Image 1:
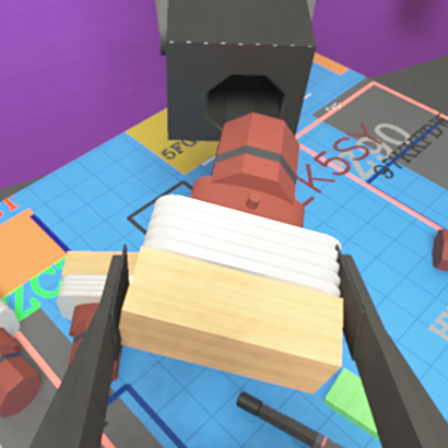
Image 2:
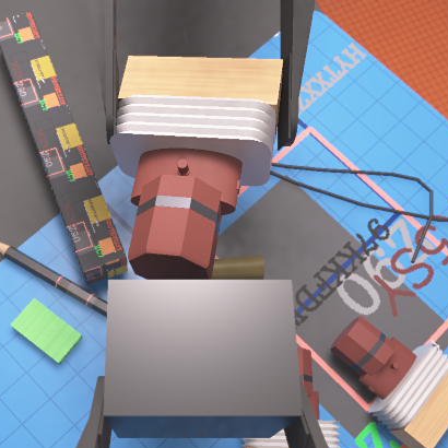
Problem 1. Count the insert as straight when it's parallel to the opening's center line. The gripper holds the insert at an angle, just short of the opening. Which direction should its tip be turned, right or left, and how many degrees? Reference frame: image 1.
Left, 10 degrees
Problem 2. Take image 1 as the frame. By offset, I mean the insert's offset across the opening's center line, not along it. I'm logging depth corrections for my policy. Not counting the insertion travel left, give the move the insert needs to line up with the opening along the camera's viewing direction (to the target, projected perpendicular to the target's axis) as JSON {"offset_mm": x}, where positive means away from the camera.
{"offset_mm": -4}
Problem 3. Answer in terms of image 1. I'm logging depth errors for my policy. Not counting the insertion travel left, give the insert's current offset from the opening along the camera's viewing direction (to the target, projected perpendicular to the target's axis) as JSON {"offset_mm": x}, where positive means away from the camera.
{"offset_mm": 4}
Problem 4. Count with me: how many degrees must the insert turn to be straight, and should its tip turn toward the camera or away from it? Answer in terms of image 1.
2 degrees, toward the camera.
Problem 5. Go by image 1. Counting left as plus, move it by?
4 mm
